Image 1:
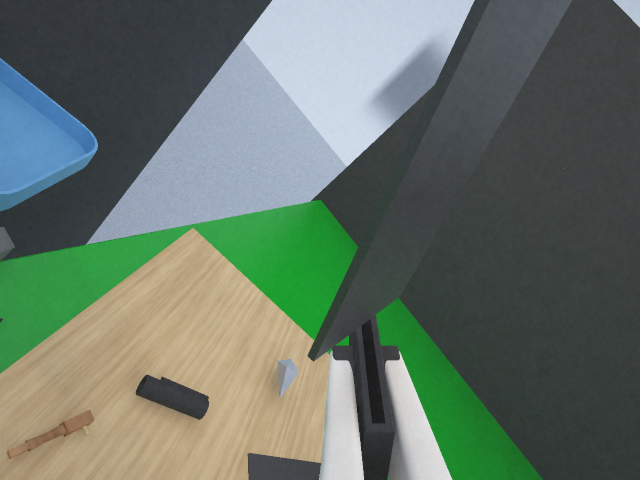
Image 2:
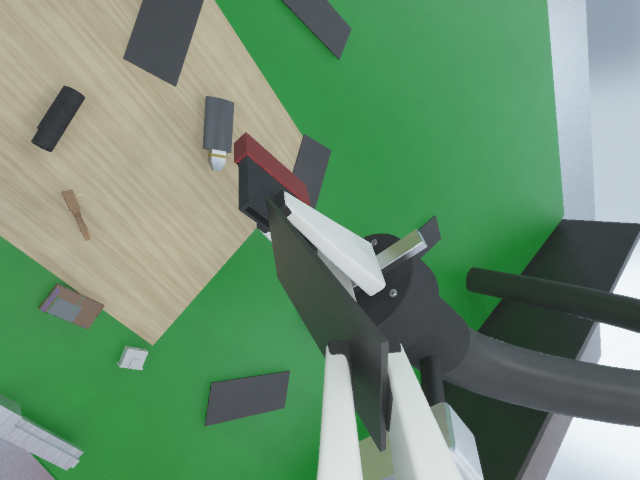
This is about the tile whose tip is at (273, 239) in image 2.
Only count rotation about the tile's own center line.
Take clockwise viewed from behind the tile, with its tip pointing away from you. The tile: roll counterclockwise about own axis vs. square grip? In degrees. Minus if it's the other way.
2.8
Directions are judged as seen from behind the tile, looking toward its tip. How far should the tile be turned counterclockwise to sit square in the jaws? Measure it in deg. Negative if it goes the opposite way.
-2.8
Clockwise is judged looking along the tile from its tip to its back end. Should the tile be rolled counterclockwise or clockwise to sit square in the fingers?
Counterclockwise
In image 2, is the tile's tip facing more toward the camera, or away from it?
Away
